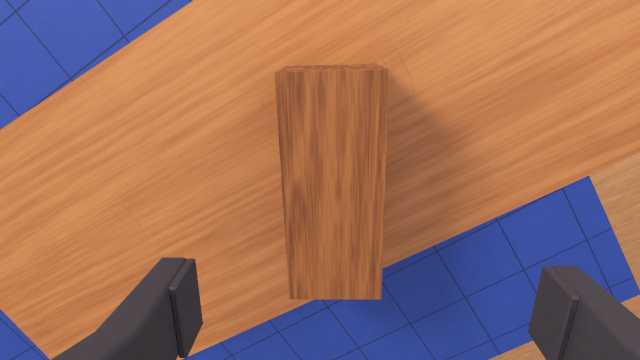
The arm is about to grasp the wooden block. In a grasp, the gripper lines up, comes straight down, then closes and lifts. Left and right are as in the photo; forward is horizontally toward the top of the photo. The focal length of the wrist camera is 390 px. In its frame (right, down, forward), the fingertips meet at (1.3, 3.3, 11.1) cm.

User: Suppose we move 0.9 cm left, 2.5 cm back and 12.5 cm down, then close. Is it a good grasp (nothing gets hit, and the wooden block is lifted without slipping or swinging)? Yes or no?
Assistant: No

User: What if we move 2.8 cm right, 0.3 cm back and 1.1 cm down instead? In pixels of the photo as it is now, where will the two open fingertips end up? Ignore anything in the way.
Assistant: (301, 282) and (609, 289)

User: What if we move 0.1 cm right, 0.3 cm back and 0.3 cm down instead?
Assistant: (208, 295) and (531, 302)

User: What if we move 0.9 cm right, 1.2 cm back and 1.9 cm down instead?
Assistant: (248, 288) and (528, 295)

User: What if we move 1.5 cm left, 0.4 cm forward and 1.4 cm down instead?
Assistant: (166, 253) and (466, 259)
